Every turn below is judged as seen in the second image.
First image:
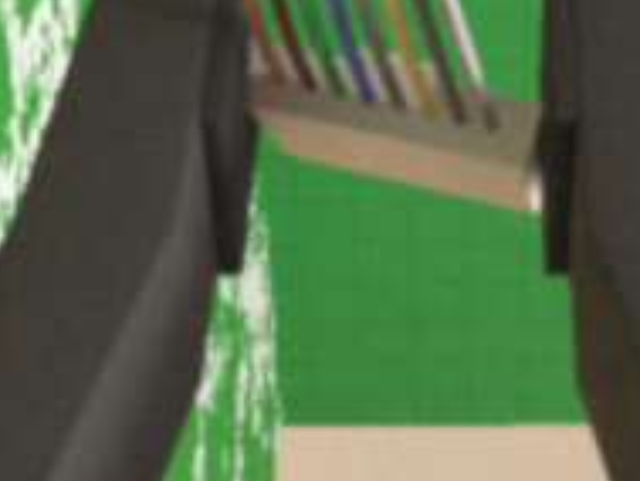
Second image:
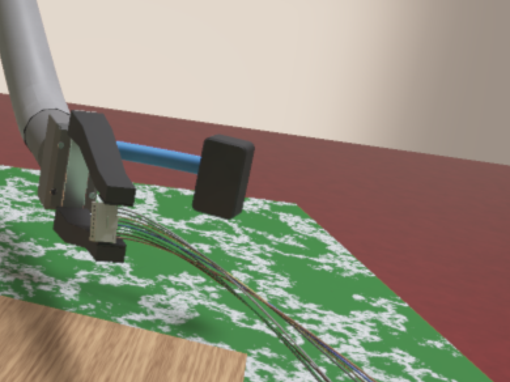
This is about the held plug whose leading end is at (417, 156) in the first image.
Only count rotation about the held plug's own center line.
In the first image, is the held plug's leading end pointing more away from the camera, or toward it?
Away
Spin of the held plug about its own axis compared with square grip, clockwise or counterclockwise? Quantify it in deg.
Counterclockwise, 15.3 degrees
